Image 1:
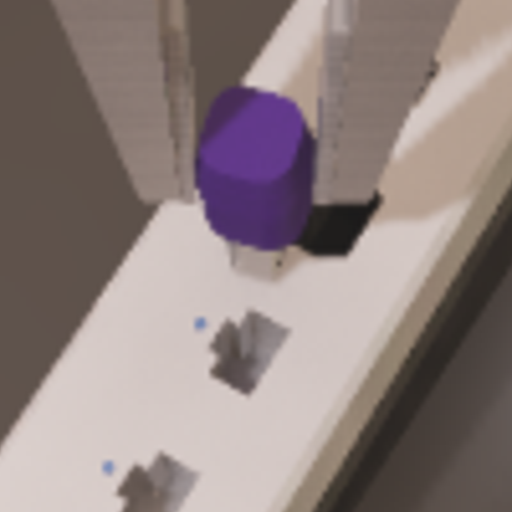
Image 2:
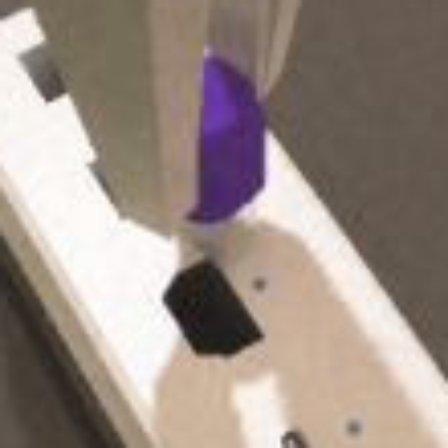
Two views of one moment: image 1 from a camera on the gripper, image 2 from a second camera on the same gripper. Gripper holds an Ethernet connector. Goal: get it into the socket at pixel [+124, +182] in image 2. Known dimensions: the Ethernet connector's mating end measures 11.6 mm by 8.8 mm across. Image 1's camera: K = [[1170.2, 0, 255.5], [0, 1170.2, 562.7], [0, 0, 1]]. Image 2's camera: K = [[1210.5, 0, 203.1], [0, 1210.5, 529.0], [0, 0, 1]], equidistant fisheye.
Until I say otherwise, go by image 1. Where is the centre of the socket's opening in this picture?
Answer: [249, 352]
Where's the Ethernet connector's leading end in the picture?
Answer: [265, 244]
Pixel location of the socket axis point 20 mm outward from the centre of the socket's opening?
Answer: [245, 297]
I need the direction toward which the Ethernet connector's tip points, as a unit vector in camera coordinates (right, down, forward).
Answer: [0.06, 0.14, 0.99]
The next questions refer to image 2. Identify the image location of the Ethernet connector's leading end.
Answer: [214, 237]
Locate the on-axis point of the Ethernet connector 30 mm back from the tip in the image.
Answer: [203, 112]
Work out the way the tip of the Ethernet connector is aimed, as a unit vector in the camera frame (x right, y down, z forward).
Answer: [0.06, 0.33, 0.94]
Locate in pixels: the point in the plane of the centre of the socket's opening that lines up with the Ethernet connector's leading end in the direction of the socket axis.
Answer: [214, 238]
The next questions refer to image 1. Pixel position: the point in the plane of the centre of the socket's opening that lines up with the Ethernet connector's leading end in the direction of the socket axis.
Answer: [265, 245]
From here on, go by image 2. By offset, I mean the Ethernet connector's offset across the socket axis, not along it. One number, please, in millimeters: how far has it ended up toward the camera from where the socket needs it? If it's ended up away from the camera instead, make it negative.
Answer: +11.7 mm
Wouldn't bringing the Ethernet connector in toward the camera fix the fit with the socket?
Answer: No
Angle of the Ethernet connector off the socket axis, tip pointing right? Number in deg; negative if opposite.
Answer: 1
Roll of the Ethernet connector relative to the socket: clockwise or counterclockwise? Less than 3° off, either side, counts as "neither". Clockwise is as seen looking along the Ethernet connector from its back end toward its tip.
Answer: Counterclockwise
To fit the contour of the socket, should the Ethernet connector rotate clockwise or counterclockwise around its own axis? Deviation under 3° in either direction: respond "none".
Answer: Clockwise
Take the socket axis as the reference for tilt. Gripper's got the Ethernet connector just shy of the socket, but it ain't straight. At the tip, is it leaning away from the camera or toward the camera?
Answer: Toward
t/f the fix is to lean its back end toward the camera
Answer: true
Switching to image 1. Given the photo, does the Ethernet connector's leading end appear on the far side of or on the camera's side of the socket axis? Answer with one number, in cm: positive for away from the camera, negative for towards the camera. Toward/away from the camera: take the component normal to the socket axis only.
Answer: 1.70
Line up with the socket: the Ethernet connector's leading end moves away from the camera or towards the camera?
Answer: Towards
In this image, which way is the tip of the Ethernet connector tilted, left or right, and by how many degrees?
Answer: Right, 2 degrees
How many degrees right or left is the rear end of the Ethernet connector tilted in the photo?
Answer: 2° left.
